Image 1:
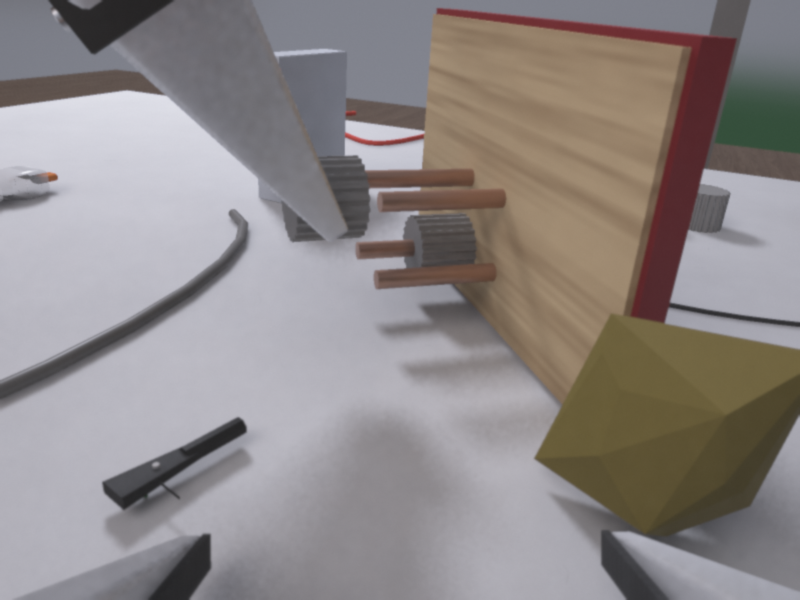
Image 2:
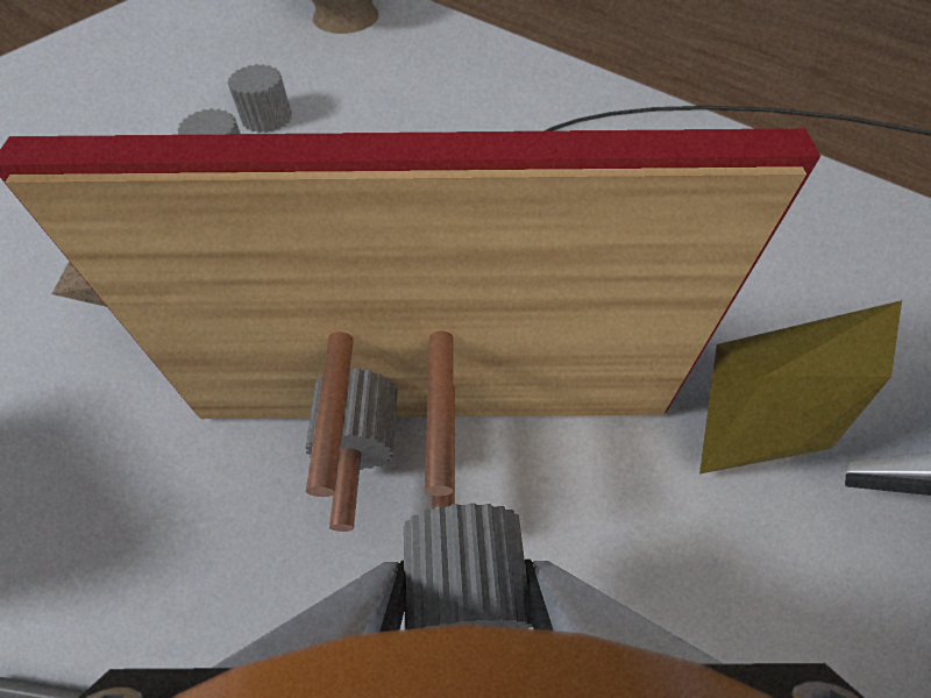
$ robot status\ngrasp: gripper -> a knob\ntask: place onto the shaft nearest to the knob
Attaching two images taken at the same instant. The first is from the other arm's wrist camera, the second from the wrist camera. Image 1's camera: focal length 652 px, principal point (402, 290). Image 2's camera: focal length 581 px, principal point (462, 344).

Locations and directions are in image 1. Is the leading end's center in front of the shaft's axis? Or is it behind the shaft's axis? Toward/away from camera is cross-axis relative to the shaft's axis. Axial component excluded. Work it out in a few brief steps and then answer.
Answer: Image 1: leading end at (357, 196), shaft at (379, 202)
Image 2: leading end at (461, 523), shaft at (438, 490)
Let g be the gap along the axis, d the offset away from image 1's camera, and s the offset downward in image 1
s ≈ -1.8 mm
In image 1 it looks 6.6 mm out along the axis: 0.96 g + 0.26 d = 6.6
In image 2 it looks 5.0 mm across the axis (right is positive): -0.94 d + 0.34 s = 5.0
Solving: g = 8.5 mm, d = -6.0 mm
Final answer: in front

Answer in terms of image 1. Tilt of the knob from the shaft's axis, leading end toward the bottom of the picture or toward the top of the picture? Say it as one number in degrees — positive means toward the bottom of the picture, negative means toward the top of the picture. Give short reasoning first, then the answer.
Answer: Leading end at (357, 196)
10 mm back along its center line: (325, 198)
If it were straight, that would be at (325, 197)
The difference has a component of 0.6 px toward the bottom of the picture
At about 3.37 px/mm, that's 0.6 / 3.37 = 0.2 mm
Its tail end leans asin(0.2 / 10) = 1° that way, so its leading end points toward the top of the picture
Final answer: -1

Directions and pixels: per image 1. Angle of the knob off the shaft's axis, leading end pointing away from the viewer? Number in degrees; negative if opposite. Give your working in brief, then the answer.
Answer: If it were straight, the knob would be seen about 77° from end-on
It's seen about 73° from end-on
Its tail end leans 77 - 73 = 4° toward the viewer, so its leading end points away from the viewer
Final answer: 4

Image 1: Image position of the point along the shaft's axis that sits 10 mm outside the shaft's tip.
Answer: (348, 203)

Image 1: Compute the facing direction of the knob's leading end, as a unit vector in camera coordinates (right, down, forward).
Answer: [0.93, -0.09, 0.34]

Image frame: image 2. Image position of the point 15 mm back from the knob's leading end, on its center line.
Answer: (466, 597)

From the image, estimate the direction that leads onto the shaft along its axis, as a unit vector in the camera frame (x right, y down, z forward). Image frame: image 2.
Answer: [-0.01, -0.83, 0.56]

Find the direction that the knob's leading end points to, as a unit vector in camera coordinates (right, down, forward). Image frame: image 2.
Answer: [-0.07, -0.82, 0.56]

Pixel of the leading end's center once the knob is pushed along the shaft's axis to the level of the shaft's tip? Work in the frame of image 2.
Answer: (461, 485)

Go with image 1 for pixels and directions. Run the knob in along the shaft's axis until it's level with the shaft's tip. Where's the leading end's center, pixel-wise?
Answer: (384, 195)

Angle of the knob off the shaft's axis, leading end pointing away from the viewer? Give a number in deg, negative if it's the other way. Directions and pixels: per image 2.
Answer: 0
